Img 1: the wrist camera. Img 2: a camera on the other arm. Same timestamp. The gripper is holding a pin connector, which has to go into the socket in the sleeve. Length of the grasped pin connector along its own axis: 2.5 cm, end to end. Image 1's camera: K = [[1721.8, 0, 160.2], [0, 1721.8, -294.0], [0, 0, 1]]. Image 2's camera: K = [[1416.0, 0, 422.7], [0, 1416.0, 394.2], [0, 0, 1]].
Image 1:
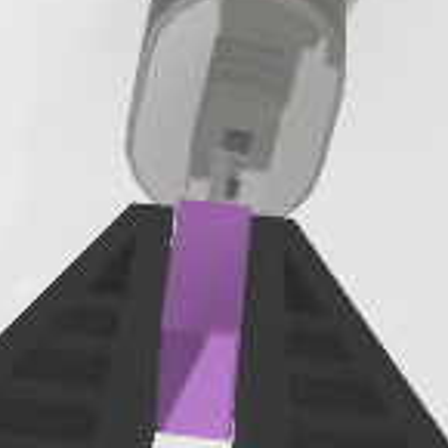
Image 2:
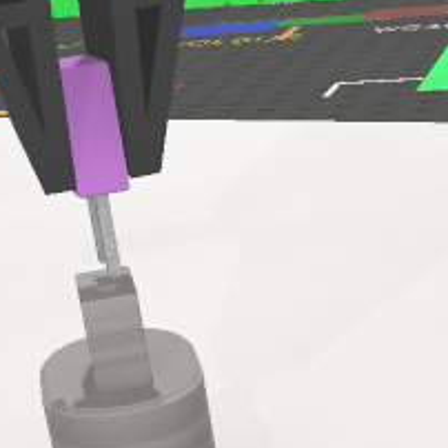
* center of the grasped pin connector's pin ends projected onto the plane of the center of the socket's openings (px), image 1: (220, 164)
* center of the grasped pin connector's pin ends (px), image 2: (110, 265)
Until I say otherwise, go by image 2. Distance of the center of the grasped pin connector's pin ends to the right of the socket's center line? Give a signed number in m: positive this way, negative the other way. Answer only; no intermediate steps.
0.001
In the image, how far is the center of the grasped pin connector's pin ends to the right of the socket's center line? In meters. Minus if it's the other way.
0.001
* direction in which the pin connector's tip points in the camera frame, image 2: [0.10, 0.93, 0.34]
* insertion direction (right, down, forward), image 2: [0.09, 0.91, 0.40]
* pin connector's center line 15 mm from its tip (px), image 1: (205, 296)
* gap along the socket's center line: 0.002 m
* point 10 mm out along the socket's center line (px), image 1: (224, 236)
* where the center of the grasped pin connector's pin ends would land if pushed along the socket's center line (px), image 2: (113, 282)
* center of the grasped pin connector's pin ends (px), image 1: (219, 178)
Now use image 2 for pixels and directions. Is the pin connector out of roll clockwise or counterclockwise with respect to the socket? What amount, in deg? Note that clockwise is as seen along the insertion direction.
8° counterclockwise
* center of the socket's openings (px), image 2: (105, 283)
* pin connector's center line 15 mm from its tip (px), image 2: (87, 143)
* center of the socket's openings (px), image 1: (230, 166)
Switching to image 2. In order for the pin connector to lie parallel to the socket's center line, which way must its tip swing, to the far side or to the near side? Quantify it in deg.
4° to the far side
